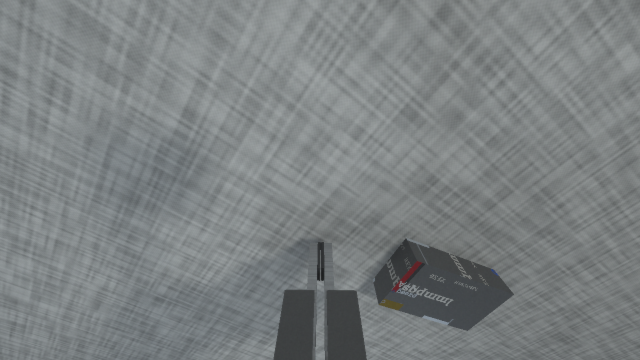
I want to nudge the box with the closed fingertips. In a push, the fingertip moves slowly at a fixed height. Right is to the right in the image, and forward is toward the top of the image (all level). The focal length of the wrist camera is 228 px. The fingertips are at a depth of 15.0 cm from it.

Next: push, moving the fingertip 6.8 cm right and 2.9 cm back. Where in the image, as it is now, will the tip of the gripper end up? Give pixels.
(415, 279)

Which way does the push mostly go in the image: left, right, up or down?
right

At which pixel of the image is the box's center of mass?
(438, 286)

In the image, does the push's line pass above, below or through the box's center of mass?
Through it

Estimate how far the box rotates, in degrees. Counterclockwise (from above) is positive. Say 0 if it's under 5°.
0
